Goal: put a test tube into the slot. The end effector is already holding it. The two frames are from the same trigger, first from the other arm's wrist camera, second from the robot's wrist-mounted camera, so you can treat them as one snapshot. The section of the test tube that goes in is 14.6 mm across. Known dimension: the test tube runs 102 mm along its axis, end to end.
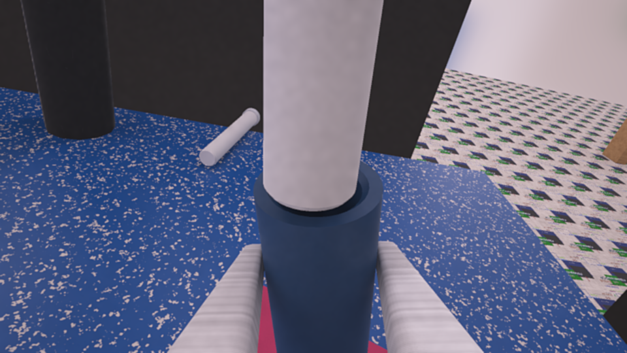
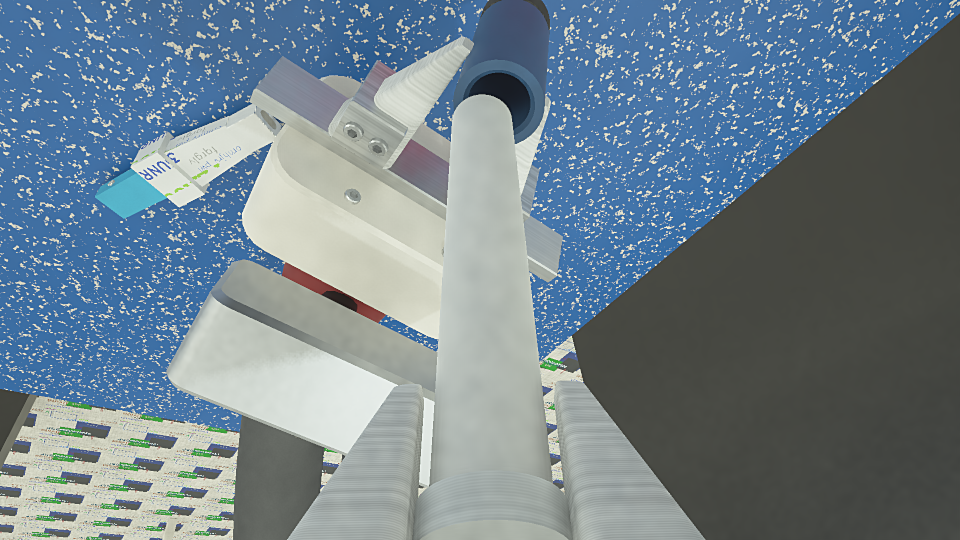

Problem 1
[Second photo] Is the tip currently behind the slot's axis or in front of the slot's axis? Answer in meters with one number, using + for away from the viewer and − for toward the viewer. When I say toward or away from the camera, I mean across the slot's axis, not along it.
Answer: 0.0037

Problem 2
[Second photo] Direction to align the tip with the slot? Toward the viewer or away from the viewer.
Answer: toward

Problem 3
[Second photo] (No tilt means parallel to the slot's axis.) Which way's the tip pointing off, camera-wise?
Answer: Away from the camera.

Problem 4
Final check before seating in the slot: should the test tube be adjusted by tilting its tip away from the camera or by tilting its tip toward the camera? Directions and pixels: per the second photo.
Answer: It should be adjusted by tilting its tip 2° toward the camera.

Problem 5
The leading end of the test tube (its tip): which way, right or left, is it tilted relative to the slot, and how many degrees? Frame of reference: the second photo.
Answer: Left, 7°
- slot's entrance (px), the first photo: x=317, y=184
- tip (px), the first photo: x=309, y=187
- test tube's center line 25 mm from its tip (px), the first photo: x=322, y=17
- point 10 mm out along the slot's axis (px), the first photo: x=316, y=132
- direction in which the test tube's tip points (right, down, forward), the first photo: [-0.07, 0.87, 0.48]
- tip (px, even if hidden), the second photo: x=482, y=121
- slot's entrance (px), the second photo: x=498, y=105
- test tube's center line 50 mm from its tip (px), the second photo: x=485, y=251
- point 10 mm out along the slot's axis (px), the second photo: x=494, y=124
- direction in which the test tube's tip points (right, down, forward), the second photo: [-0.01, -0.66, 0.75]
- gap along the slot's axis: 0.0027 m
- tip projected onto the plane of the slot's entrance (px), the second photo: x=483, y=116
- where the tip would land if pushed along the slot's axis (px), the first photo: x=309, y=200

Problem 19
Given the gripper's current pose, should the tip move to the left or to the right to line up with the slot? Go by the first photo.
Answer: right

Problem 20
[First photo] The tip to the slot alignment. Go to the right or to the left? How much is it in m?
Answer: right, 0.0014 m
